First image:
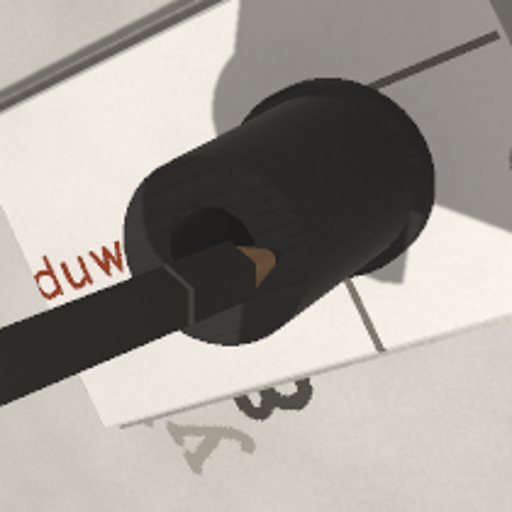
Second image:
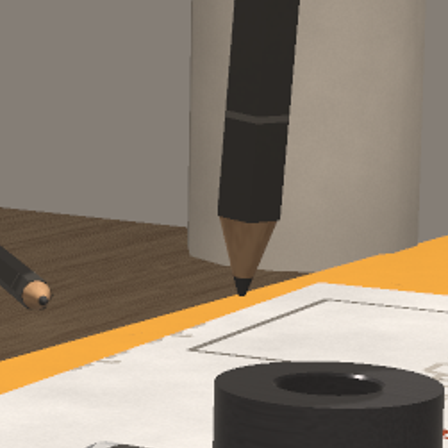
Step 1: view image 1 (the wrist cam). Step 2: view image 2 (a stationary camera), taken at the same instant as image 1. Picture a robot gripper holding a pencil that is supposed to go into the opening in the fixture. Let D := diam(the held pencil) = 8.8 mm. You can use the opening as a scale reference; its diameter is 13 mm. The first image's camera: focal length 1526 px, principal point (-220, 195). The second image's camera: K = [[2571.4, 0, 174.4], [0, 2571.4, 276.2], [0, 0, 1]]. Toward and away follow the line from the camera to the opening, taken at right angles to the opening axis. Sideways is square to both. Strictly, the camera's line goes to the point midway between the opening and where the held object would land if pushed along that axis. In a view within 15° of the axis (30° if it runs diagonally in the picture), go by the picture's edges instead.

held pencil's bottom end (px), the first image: (278, 254)
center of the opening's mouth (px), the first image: (211, 251)
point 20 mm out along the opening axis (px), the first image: (140, 296)
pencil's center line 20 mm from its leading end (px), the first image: (182, 293)
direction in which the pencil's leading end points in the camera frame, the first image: [0.77, -0.21, 0.60]
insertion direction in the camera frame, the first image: [0.66, -0.26, 0.70]
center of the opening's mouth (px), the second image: (329, 383)
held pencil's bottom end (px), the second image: (241, 295)
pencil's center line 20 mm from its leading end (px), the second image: (254, 139)
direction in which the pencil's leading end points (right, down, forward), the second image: [-0.07, 0.95, 0.31]
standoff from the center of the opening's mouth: 9 mm
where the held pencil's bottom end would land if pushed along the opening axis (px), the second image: (239, 365)
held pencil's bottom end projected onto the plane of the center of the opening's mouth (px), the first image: (307, 234)

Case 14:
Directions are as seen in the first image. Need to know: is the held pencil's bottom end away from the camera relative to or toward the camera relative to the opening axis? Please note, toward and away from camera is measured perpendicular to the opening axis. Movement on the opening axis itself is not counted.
toward

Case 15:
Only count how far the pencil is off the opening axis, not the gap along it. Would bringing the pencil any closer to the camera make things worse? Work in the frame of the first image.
Yes

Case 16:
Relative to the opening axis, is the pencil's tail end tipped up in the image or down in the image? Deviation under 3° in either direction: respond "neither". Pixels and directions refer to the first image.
up

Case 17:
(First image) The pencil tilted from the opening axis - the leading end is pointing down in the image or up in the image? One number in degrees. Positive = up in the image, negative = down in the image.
-7

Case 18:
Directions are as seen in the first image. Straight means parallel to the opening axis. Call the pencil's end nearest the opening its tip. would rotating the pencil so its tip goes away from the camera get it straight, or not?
yes

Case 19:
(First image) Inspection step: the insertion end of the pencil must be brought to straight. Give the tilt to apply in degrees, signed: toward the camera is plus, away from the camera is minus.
-6°
